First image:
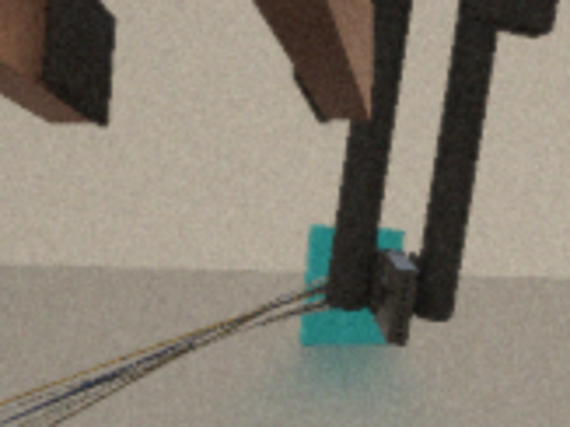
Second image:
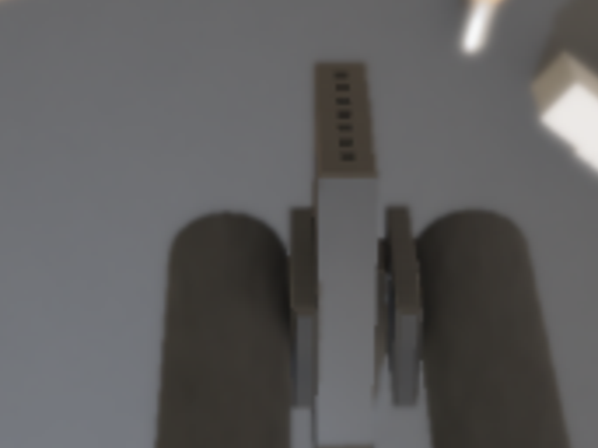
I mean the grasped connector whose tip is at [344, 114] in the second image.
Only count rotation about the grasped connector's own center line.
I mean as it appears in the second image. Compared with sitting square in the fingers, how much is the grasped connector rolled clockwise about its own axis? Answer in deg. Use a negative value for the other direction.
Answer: 0

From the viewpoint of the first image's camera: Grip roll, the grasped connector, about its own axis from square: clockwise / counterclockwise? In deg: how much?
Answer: 0°
